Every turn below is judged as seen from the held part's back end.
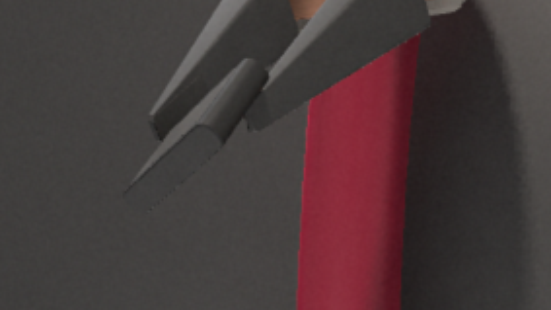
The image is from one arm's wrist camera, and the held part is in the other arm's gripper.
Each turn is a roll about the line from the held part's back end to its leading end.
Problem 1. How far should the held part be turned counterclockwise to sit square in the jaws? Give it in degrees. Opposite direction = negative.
29
